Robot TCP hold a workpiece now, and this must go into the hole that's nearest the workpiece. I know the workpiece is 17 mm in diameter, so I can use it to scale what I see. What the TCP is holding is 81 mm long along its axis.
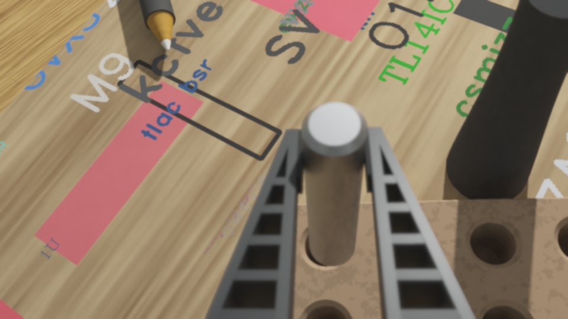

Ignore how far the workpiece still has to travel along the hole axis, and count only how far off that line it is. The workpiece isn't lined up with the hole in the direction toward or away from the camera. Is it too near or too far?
Too near
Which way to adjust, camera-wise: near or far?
Far.
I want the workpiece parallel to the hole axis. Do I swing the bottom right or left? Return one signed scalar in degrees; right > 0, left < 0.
4
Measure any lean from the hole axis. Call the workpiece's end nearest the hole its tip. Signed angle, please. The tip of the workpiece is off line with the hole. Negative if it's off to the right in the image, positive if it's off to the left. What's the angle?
4°
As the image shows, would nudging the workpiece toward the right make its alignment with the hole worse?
Yes
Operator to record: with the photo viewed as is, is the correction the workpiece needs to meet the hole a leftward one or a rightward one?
Leftward
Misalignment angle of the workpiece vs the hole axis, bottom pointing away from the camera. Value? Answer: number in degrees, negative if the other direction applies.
-4
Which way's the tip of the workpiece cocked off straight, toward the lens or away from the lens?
Toward
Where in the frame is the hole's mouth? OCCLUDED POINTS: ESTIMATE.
(325, 244)
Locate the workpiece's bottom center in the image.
(332, 246)
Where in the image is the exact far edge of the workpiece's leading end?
(329, 231)
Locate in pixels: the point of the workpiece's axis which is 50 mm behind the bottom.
(333, 182)
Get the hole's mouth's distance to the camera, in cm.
22.8 cm
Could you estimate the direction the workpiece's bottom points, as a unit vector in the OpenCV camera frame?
[0.07, 0.52, 0.85]
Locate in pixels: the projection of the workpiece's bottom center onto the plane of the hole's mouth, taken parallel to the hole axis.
(334, 257)
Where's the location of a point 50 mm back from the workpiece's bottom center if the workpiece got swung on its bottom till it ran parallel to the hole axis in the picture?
(323, 194)
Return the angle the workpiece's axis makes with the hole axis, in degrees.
6 degrees
